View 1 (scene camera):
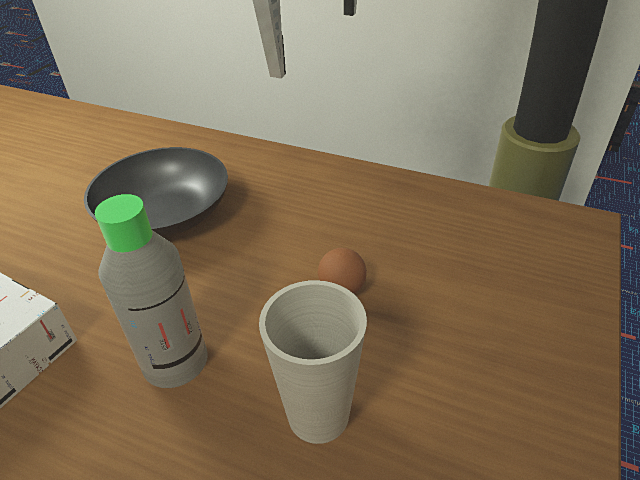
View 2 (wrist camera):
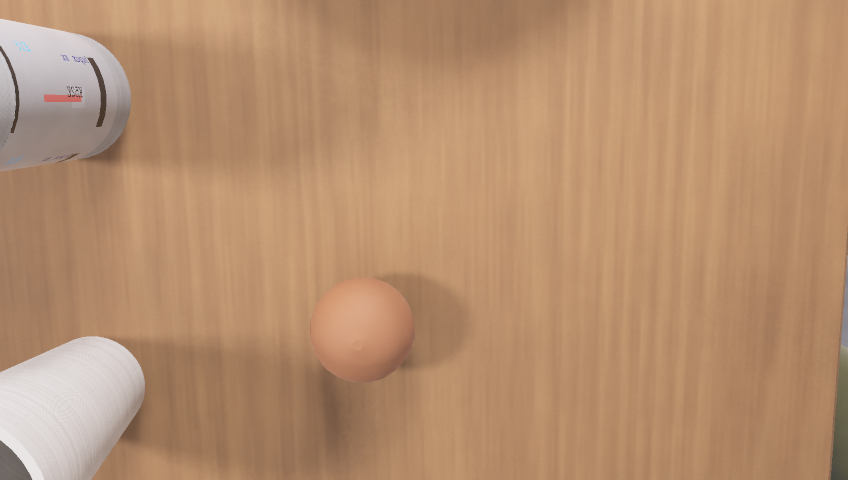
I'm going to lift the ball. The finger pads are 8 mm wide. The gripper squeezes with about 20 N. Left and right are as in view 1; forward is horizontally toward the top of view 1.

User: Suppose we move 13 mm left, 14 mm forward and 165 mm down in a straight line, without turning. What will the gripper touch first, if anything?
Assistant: Nothing
